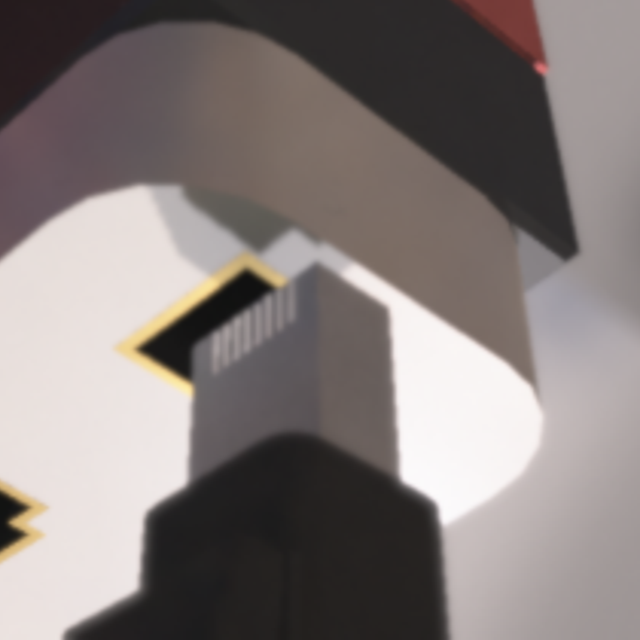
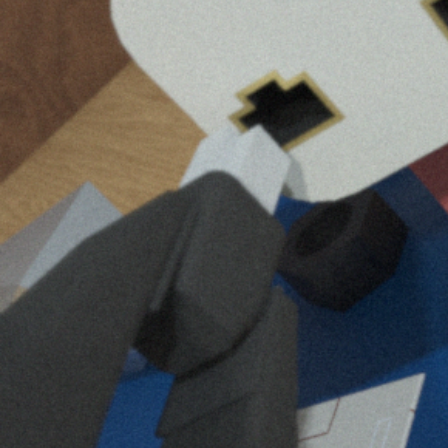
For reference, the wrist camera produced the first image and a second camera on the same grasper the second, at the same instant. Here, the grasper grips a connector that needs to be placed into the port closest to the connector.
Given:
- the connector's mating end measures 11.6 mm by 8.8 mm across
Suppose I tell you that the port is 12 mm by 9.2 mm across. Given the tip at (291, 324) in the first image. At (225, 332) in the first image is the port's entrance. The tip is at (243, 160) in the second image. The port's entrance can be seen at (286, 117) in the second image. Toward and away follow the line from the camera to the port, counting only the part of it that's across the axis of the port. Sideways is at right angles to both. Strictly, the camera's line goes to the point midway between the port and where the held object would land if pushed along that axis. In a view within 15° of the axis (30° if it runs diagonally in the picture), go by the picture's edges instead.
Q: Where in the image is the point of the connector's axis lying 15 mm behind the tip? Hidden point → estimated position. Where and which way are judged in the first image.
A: (291, 511)
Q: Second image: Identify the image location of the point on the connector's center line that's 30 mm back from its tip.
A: (186, 298)
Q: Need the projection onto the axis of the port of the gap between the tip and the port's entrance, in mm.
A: 4.5 mm
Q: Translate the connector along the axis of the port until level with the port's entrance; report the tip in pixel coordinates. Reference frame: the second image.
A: (249, 143)
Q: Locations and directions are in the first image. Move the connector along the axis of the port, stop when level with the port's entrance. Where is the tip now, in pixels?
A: (291, 277)
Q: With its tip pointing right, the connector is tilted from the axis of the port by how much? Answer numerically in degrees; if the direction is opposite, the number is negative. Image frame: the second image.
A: 1
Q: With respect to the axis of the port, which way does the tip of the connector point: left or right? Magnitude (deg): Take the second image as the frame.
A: right, 1°
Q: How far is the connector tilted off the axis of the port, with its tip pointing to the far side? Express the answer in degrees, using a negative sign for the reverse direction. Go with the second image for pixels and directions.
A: 2
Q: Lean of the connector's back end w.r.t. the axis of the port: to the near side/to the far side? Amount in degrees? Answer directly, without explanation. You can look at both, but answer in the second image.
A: near side, 2°
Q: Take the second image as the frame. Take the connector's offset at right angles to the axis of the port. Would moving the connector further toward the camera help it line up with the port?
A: Yes
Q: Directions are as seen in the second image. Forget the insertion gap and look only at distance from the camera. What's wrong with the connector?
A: Too far from the camera.
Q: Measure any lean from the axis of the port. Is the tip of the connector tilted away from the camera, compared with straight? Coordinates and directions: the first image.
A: No
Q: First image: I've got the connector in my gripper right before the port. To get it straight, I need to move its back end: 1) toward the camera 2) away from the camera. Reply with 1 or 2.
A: 1
